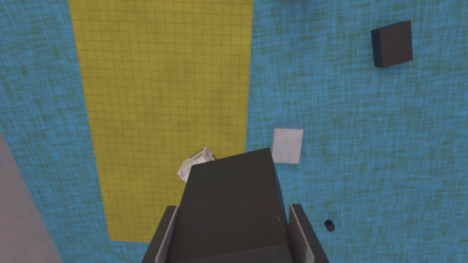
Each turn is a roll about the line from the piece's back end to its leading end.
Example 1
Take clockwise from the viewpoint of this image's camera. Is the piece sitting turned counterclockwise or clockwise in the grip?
counterclockwise

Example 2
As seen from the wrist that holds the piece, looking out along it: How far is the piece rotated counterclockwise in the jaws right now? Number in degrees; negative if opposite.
16
